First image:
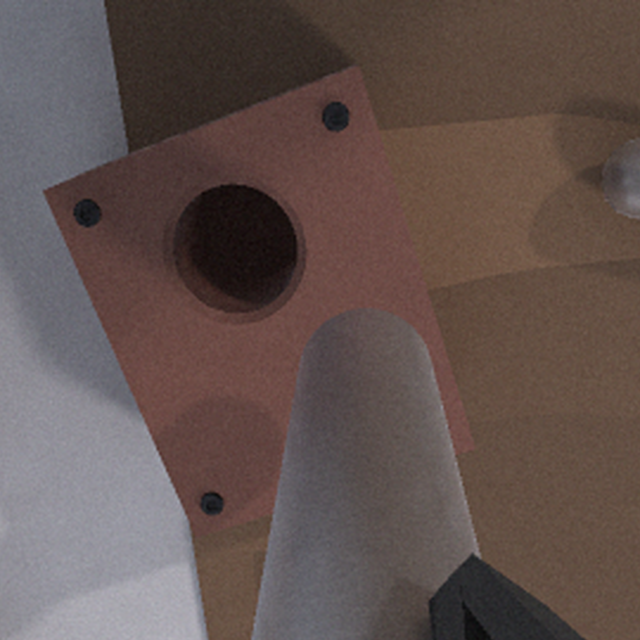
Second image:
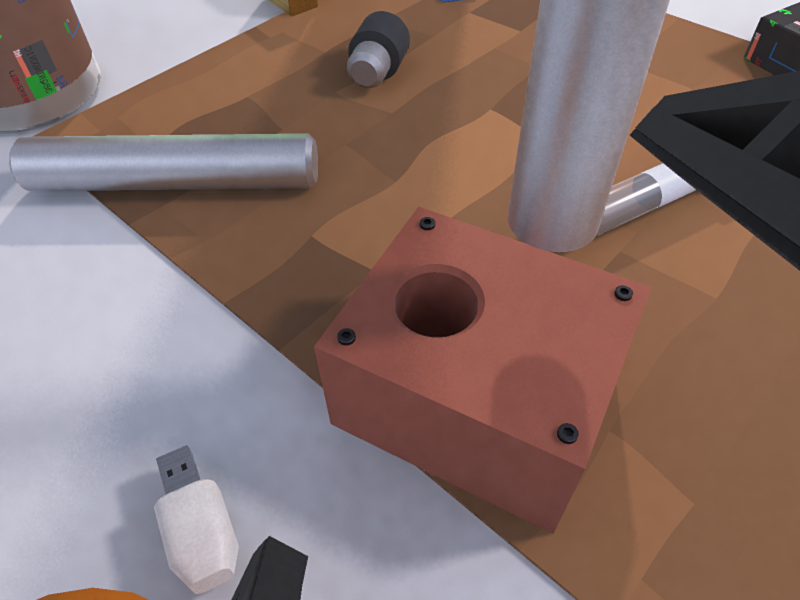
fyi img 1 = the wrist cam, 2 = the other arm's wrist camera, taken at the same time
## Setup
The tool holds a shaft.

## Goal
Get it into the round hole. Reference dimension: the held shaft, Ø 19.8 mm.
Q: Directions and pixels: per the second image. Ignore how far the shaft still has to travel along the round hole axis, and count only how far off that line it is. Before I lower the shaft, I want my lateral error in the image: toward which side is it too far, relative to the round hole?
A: The right.

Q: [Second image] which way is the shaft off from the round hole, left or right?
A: right

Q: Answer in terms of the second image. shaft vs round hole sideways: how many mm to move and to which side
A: 24 mm, left

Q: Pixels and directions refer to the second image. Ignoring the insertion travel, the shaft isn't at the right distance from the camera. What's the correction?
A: Bring it closer to the camera.
